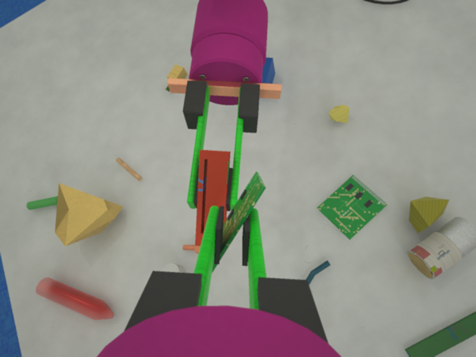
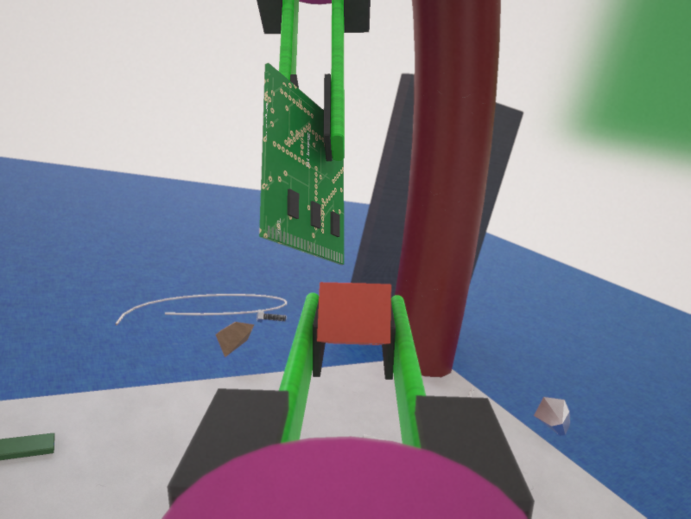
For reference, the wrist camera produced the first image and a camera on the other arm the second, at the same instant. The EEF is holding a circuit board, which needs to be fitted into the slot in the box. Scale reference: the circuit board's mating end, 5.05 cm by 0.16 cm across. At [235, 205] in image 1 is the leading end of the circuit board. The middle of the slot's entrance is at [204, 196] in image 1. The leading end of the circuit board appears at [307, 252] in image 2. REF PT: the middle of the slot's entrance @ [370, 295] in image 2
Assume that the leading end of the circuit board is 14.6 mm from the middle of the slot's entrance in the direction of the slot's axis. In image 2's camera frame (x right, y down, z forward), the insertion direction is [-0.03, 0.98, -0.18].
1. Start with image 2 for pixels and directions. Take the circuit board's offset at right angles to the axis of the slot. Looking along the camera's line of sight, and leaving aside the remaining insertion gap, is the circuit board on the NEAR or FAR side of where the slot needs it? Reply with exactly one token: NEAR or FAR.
FAR
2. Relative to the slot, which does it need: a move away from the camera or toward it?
toward
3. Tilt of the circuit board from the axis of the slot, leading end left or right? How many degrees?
2 degrees right
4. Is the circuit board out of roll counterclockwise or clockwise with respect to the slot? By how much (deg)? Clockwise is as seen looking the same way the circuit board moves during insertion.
28 degrees clockwise
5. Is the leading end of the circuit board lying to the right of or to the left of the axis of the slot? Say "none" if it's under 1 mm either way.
Left
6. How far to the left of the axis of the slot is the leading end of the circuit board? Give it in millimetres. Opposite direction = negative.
+22
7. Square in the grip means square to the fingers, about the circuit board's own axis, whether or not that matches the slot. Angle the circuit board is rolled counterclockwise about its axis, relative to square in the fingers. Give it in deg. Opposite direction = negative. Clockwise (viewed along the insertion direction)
-28
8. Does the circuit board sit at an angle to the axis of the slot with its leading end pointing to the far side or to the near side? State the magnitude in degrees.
1 degree to the near side
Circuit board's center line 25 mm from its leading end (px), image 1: [235, 215]
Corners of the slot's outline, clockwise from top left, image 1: [204, 159], [207, 159], [203, 233], [200, 233]
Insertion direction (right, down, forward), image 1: [0.04, -0.11, 0.99]
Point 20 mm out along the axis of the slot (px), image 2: [371, 238]
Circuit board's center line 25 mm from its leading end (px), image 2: [307, 184]
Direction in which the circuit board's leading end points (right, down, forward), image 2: [0.01, 0.98, -0.21]
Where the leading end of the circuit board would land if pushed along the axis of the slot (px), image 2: [305, 294]
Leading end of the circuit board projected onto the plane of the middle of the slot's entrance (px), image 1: [236, 201]
